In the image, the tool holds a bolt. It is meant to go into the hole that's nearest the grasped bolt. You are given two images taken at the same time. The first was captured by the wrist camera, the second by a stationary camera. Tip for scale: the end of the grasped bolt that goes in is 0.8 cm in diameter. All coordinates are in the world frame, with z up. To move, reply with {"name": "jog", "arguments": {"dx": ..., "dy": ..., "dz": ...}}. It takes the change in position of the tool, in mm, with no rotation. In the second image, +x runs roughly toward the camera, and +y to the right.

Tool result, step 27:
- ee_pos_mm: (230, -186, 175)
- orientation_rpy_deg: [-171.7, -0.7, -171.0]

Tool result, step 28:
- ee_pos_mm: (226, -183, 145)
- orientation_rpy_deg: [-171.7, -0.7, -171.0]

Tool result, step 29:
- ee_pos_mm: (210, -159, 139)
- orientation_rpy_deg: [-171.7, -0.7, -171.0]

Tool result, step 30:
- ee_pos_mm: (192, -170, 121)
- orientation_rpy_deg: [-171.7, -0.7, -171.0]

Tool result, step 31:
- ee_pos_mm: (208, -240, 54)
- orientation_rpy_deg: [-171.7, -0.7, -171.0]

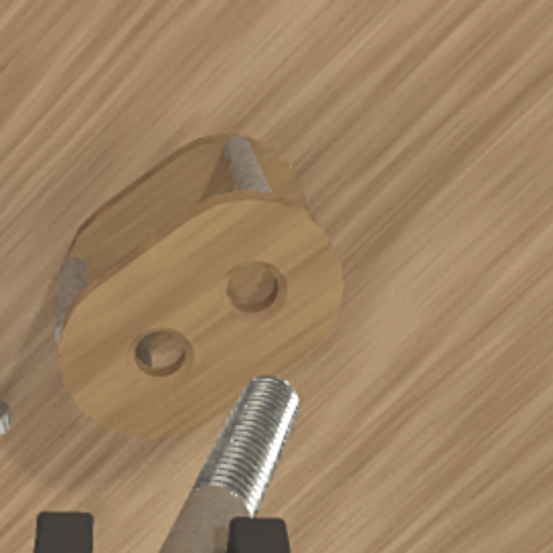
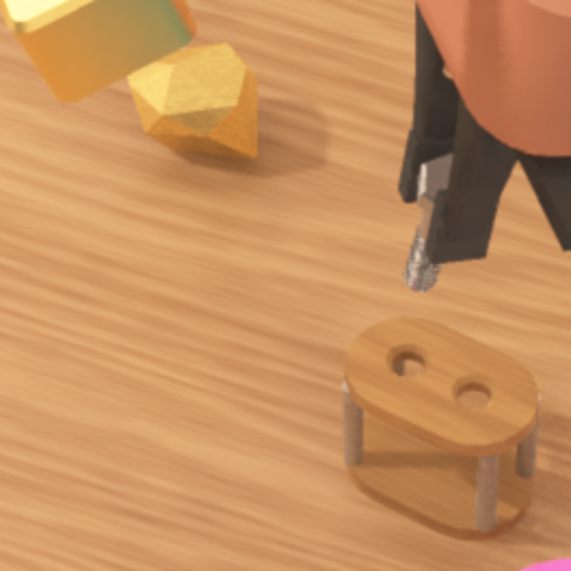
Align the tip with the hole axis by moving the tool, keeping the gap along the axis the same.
{"name": "jog", "arguments": {"dx": -1, "dy": -2, "dz": 0}}
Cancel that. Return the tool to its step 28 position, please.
{"name": "jog", "arguments": {"dx": 18, "dy": 57, "dz": 91}}
